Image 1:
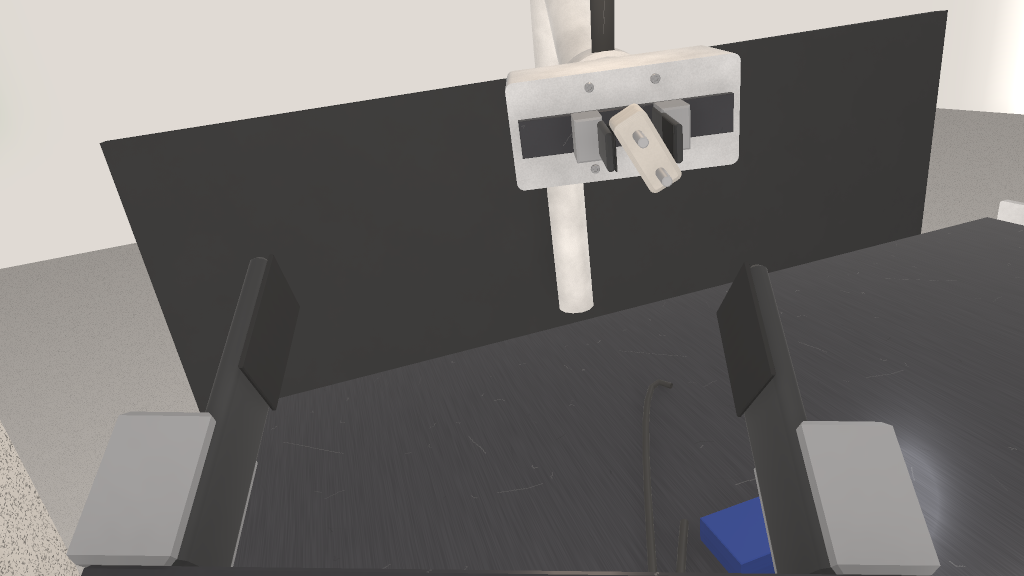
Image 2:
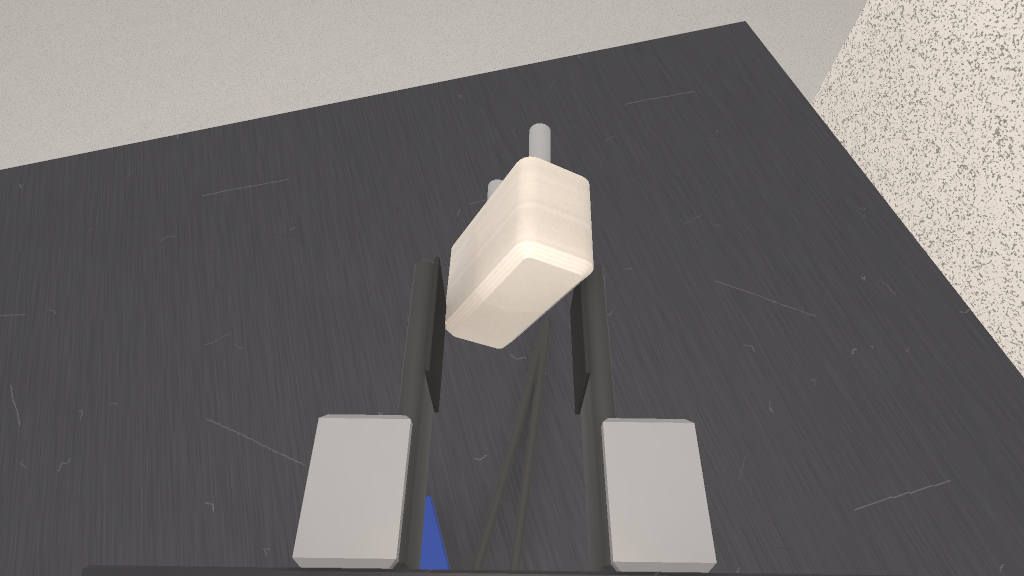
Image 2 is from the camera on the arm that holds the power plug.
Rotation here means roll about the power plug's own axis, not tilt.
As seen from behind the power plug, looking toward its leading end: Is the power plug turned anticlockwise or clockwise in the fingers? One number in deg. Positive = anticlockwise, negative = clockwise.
-28
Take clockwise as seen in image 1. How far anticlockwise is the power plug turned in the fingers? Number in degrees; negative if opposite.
28
